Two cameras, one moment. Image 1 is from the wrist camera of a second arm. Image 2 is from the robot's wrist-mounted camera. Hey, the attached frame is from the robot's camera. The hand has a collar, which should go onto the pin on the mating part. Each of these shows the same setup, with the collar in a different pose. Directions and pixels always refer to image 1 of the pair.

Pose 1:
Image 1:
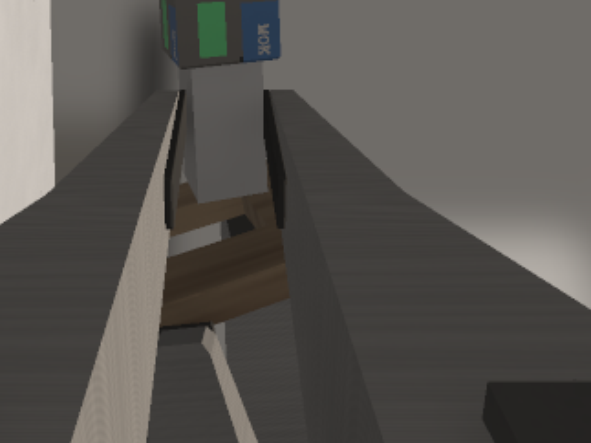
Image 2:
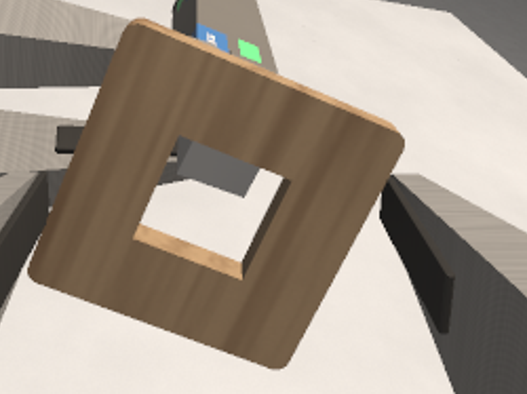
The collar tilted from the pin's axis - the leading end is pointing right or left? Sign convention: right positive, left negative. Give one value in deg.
-9

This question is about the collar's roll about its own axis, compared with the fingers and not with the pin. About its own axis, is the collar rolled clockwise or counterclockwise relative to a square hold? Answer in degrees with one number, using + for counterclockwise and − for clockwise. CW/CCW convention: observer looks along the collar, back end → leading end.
-23

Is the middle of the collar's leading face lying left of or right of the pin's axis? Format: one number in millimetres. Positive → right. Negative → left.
-4.2

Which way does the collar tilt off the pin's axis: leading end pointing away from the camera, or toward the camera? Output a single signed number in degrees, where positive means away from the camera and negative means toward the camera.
4

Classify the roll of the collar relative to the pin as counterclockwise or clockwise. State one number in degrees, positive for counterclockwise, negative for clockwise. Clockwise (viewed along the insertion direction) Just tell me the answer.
1

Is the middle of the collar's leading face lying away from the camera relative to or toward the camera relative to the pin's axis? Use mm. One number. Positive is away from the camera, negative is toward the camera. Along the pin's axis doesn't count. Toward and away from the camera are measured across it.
-2.1

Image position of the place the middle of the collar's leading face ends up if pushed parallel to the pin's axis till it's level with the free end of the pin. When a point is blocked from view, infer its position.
[204, 188]

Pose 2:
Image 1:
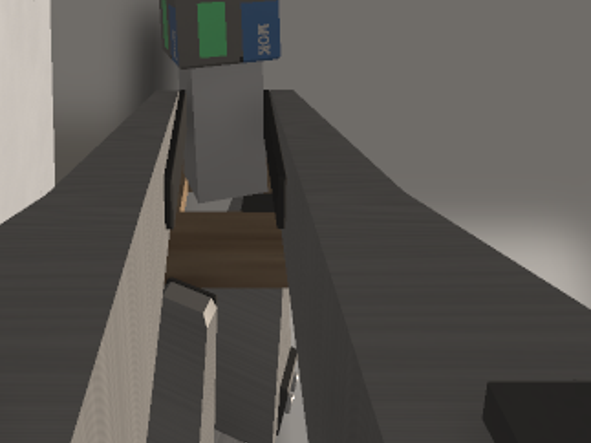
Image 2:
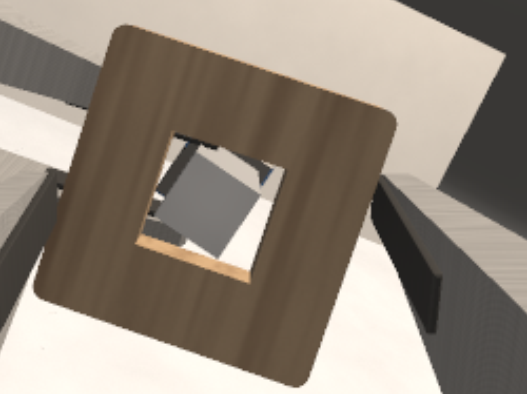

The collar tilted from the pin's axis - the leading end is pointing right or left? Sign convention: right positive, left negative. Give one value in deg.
3

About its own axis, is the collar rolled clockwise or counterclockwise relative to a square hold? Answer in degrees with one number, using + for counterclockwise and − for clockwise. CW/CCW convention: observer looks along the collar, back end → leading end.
-18

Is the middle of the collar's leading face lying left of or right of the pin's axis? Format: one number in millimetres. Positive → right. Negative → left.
1.8

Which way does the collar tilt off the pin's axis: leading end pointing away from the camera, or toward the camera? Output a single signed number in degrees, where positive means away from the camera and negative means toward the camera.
0

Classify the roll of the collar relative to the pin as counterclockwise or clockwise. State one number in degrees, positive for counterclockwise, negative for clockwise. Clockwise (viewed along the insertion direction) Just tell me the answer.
15

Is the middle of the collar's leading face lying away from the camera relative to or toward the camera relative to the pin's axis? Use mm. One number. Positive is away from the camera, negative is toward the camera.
0.6

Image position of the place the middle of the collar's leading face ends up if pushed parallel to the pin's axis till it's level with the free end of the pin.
[232, 181]
